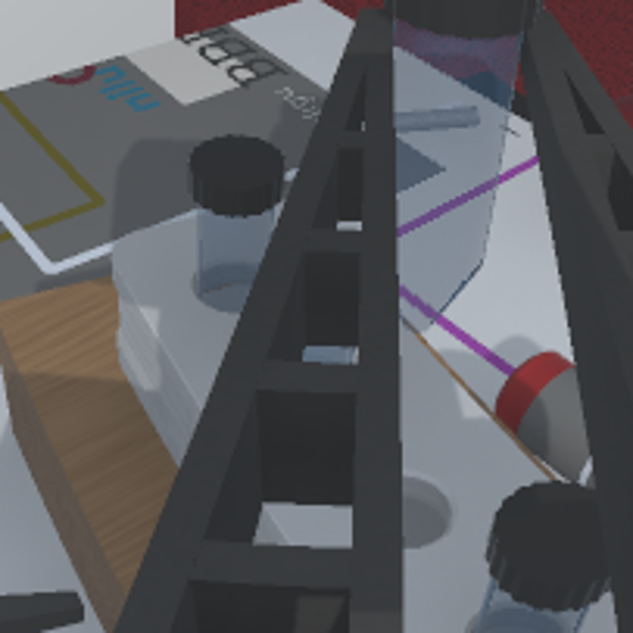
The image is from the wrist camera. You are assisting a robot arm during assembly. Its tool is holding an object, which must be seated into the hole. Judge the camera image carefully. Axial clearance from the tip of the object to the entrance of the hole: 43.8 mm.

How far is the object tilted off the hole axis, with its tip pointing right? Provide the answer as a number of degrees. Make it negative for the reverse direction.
0
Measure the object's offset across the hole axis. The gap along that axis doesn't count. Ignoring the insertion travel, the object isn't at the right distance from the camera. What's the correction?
Move it farther from the camera.
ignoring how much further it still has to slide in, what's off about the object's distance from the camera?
it's too close
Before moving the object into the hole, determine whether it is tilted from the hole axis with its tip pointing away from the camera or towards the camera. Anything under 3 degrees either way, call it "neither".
neither
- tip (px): (416, 323)
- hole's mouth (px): (405, 507)
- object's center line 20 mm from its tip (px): (435, 196)
